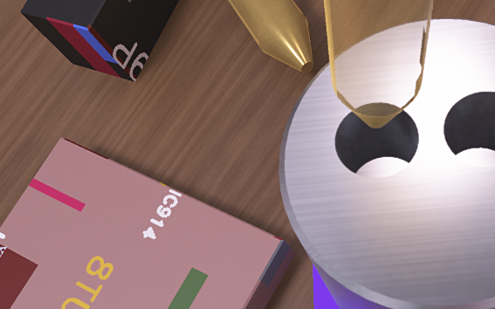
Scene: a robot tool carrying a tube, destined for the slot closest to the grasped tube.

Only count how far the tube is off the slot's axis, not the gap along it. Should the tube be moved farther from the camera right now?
No
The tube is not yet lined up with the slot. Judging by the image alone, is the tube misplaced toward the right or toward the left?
Toward the right
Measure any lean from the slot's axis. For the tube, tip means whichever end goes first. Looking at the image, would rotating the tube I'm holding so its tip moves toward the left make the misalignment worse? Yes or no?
Yes
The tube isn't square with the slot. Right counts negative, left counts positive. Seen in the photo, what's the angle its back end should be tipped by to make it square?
5.8°
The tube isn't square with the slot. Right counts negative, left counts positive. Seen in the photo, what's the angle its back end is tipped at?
-5.8°
